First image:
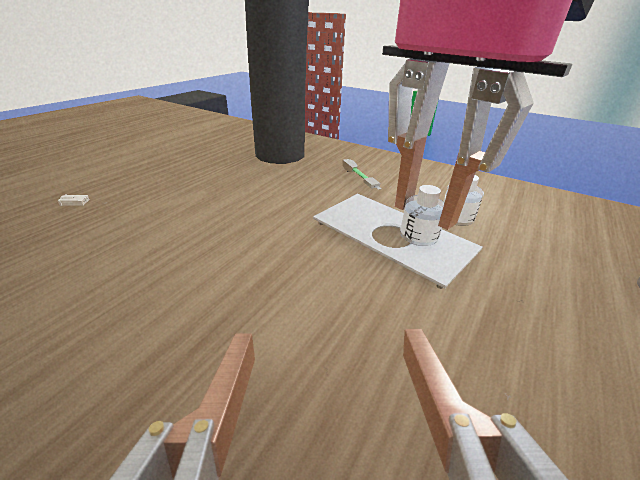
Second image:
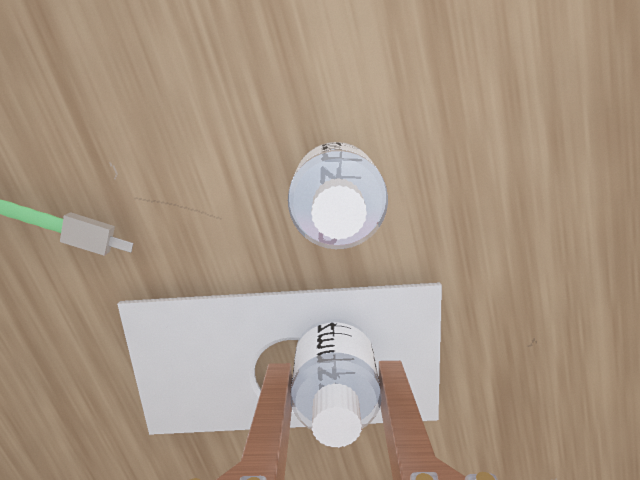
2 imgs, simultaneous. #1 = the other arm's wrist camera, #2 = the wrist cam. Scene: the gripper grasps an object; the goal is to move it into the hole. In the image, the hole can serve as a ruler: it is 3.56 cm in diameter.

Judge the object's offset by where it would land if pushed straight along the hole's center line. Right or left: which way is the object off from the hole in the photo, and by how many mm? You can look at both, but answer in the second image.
Right, 17.2 mm
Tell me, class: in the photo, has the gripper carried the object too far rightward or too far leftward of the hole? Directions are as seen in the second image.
It has carried it too far rightward.
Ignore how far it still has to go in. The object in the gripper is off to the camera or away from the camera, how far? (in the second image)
To the camera, 14.9 mm.
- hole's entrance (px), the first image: (392, 234)
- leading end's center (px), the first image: (418, 236)
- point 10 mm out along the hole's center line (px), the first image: (393, 225)
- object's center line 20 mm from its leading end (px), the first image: (423, 216)
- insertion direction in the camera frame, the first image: [-0.03, 0.82, 0.58]
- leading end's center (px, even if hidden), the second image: (334, 350)
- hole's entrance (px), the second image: (293, 376)
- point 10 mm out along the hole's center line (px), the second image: (292, 390)
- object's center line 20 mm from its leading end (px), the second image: (335, 379)
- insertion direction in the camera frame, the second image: [0.01, -0.32, 0.95]
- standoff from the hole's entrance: 1.4 mm
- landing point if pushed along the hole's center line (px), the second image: (334, 349)
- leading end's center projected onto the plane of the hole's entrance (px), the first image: (418, 237)
